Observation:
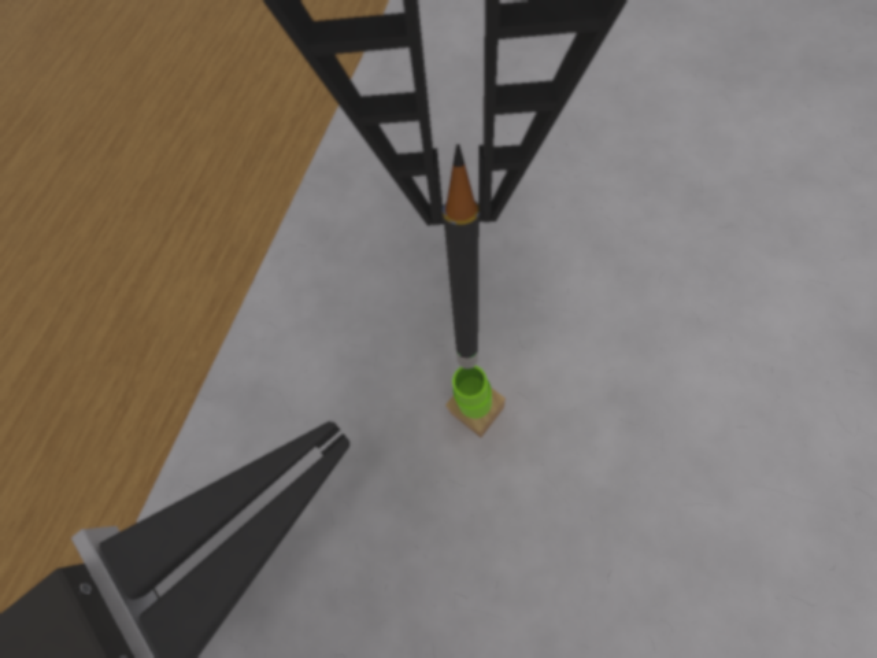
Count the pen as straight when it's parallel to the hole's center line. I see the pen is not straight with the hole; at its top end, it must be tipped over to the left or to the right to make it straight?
It must be tipped to the left.
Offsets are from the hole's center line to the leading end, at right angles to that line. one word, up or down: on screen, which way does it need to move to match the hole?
down
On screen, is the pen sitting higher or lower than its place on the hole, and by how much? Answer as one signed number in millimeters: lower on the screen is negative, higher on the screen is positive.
+7.7 mm
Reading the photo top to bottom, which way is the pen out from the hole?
Toward the top
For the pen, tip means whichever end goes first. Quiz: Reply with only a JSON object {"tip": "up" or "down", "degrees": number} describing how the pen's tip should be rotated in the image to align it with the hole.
{"tip": "up", "degrees": 10}
